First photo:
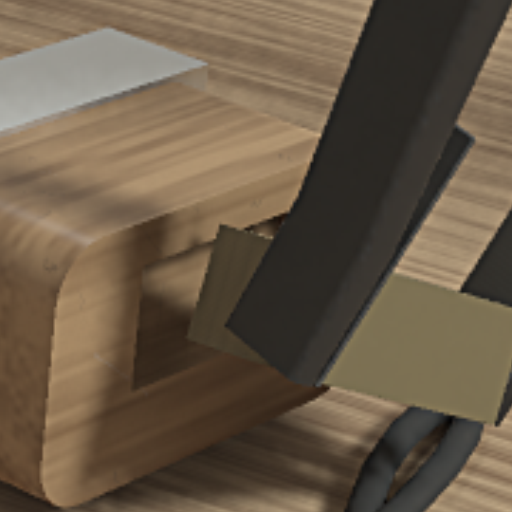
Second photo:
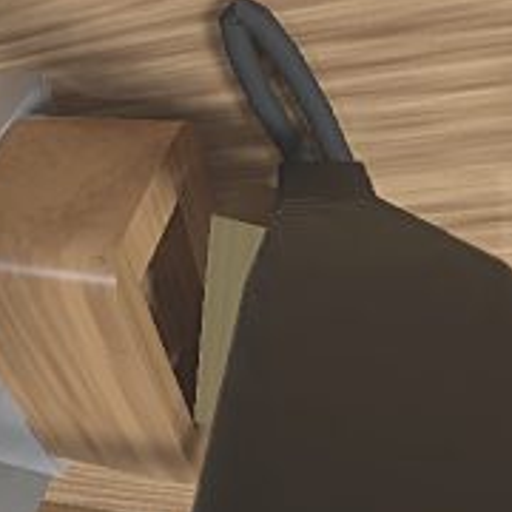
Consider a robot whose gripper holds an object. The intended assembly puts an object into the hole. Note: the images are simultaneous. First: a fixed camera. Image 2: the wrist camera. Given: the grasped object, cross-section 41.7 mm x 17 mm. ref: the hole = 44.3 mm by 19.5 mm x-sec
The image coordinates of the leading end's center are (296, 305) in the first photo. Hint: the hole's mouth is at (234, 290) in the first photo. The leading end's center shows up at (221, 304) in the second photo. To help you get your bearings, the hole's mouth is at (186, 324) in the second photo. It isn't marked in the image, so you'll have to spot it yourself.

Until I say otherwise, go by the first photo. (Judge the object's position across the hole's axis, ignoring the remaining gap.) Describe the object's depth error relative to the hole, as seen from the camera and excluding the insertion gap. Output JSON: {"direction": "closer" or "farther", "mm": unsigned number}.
{"direction": "farther", "mm": 5}
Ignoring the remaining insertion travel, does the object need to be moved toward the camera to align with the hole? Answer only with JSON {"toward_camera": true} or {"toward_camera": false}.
{"toward_camera": true}
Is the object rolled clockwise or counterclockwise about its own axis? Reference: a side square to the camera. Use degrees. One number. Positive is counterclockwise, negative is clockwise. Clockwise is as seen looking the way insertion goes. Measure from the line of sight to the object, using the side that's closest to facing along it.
2
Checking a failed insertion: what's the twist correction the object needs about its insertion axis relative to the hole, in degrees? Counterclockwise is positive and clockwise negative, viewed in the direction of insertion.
23°
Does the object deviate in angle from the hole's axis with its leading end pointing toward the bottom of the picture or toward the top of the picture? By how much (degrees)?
3 degrees down
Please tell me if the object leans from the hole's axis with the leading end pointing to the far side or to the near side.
Far side
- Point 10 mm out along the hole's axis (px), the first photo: (289, 313)
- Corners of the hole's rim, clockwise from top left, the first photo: (143, 266), (333, 193), (319, 313), (130, 392)
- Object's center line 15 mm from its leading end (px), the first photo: (373, 330)
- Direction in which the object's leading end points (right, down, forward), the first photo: [-0.65, -0.19, 0.73]
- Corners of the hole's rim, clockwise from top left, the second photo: (178, 200), (222, 353), (196, 430), (139, 284)
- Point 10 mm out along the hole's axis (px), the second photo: (238, 330)
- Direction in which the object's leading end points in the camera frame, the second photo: [-0.94, -0.21, 0.27]
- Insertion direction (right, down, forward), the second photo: [-0.97, -0.05, 0.25]
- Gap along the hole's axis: 7 mm
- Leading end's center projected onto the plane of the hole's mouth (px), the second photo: (182, 300)
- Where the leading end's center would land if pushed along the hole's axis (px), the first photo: (256, 289)
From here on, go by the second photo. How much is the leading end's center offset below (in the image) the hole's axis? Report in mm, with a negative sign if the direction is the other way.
-4
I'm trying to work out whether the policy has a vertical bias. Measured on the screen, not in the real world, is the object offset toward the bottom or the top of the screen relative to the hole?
Top
